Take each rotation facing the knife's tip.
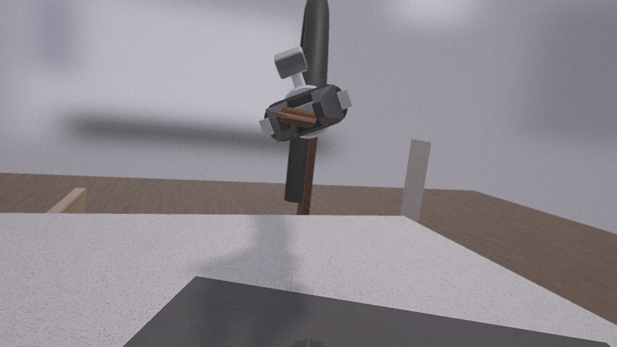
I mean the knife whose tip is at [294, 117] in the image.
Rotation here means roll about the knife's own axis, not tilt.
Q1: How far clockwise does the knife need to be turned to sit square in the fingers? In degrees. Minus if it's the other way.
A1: -29.6
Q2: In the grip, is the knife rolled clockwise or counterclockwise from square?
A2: clockwise
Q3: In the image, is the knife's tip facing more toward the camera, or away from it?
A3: toward
